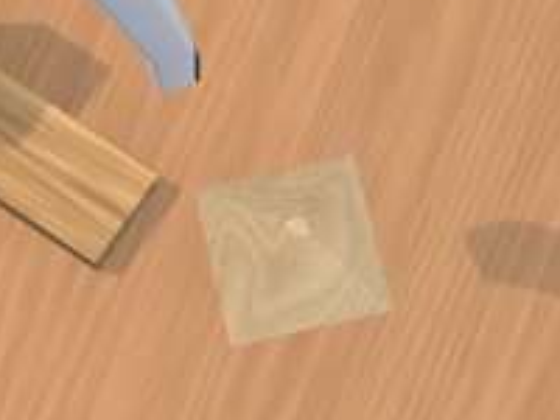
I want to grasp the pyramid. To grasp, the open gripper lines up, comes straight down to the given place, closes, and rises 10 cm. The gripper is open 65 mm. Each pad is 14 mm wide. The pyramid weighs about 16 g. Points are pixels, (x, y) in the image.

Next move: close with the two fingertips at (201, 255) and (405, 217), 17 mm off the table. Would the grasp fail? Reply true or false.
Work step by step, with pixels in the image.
Way in: clear.
The fingers overlap it by 9 mm from their tips.
They meet a corner or a slope.
That's too steep for friction to hold.
Answer: true
